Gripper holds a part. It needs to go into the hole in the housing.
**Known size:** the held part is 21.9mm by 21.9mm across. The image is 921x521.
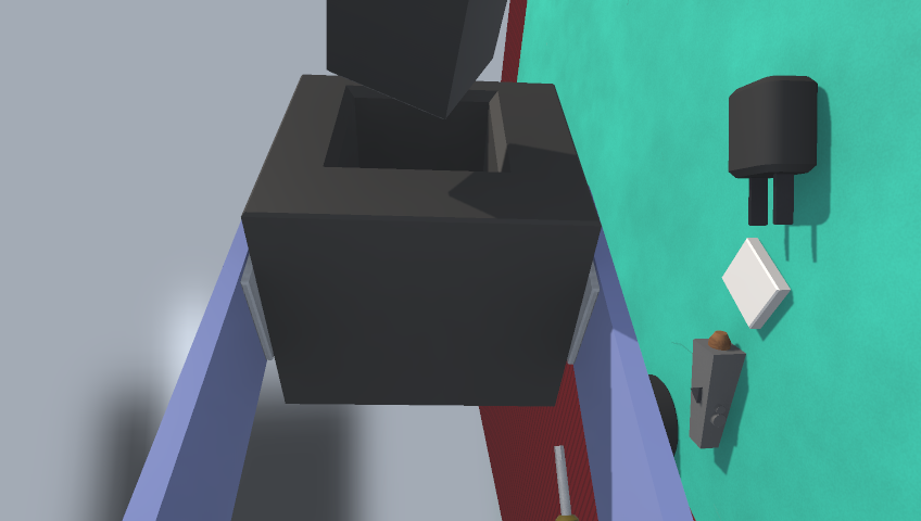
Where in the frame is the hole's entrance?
(420, 124)
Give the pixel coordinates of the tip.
(413, 66)
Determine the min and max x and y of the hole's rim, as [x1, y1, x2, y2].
[335, 89, 499, 166]
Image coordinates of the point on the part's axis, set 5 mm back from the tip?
(417, 41)
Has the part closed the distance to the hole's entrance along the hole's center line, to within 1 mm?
No
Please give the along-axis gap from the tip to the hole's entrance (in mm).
12.9 mm
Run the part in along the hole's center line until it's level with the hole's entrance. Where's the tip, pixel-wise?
(413, 132)
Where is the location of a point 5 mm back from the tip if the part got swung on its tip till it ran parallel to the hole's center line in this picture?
(413, 38)
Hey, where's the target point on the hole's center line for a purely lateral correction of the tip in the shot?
(420, 59)
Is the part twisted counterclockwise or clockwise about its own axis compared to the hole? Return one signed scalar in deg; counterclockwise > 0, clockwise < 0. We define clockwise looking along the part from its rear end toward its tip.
-23
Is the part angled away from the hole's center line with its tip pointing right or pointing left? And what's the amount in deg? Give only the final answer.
Left, 7°
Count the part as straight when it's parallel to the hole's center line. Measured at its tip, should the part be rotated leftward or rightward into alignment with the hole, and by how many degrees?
Rightward, 7°
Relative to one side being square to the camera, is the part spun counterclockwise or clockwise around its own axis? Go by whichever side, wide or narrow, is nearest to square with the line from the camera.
Clockwise
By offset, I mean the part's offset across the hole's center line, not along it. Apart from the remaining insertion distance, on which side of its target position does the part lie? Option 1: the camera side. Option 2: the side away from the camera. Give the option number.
1
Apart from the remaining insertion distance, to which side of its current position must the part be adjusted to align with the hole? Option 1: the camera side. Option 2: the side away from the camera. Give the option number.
2
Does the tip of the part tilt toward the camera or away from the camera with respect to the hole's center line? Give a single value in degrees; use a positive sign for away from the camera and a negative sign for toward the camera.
10
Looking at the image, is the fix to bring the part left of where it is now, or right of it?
The fix is to bring it right.
